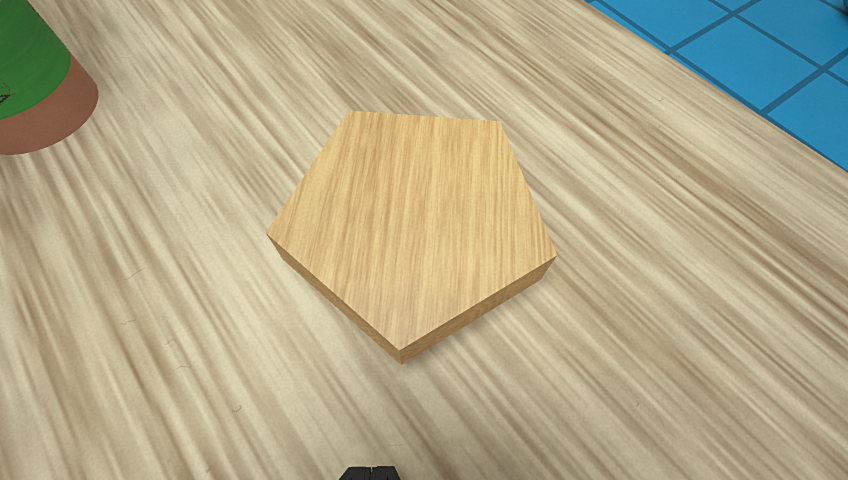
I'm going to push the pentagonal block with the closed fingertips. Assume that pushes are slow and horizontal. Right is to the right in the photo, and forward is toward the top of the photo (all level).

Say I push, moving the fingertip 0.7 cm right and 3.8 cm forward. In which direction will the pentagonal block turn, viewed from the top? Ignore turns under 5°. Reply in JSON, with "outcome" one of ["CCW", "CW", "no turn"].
{"outcome": "no turn"}
